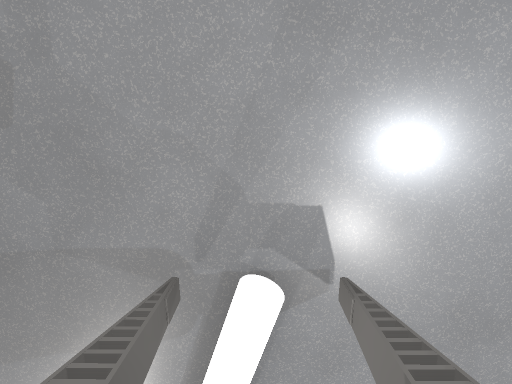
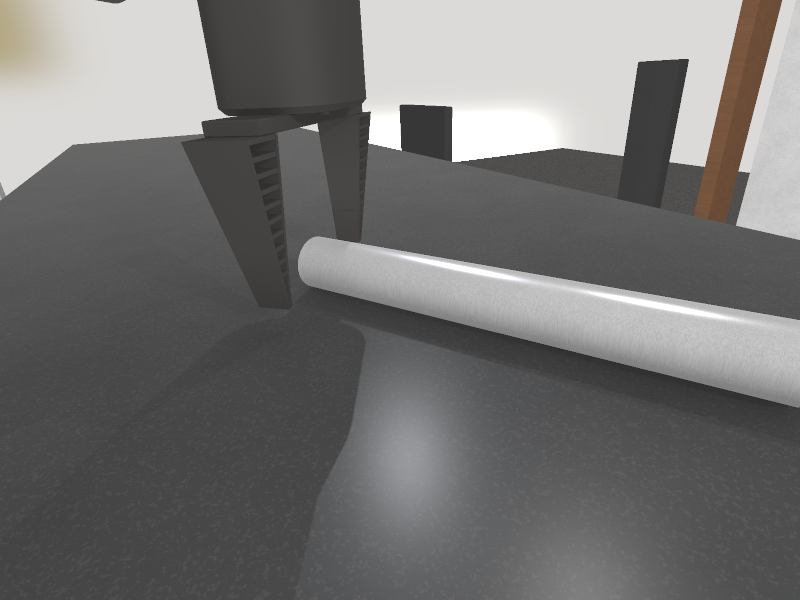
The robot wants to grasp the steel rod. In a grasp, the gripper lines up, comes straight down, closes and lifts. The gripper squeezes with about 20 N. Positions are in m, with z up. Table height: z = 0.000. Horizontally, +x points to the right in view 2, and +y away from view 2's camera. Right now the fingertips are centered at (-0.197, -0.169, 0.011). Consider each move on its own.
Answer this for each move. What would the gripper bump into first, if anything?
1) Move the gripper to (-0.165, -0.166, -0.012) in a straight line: The table
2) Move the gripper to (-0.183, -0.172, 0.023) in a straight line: Nothing
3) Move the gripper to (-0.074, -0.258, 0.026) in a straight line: Nothing
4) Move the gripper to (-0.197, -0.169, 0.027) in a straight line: Nothing
